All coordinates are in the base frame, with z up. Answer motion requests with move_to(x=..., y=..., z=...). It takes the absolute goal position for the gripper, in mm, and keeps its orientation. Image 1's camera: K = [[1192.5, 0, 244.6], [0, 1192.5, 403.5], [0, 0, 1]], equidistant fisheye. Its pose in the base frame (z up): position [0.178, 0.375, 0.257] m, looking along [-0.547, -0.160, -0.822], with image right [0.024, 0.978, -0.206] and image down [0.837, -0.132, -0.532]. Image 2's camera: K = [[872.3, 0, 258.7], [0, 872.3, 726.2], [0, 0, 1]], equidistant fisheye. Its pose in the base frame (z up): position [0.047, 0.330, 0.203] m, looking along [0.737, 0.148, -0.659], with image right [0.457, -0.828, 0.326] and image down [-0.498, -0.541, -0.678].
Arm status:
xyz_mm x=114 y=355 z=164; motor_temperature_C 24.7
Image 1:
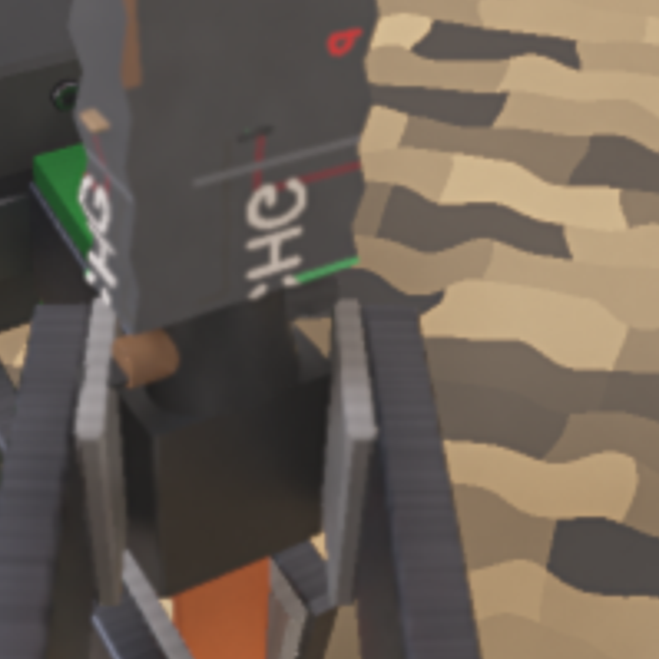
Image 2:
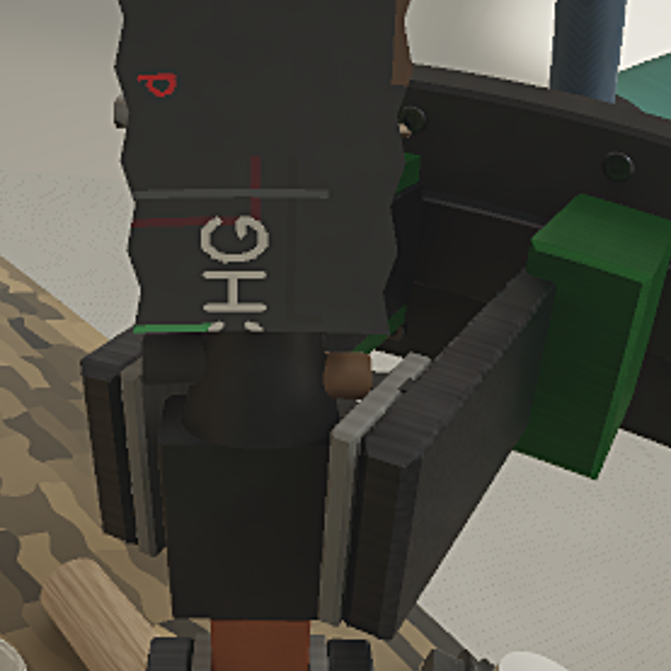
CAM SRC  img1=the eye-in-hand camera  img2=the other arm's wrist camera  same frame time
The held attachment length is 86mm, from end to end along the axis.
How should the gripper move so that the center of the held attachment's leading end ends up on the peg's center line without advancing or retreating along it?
move_to(x=114, y=355, z=164)
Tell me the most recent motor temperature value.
24.7 C
